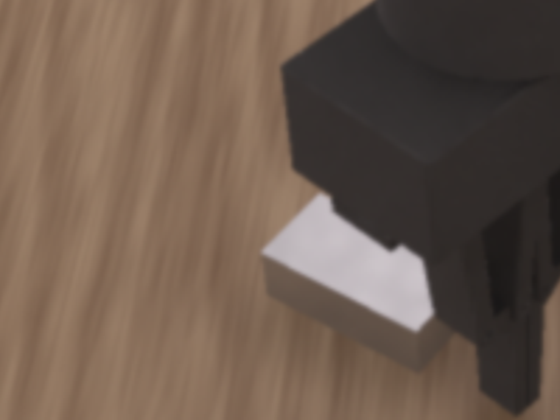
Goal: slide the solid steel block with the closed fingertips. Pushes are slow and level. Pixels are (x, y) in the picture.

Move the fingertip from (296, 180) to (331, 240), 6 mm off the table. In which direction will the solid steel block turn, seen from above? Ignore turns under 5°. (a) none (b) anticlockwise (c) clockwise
a
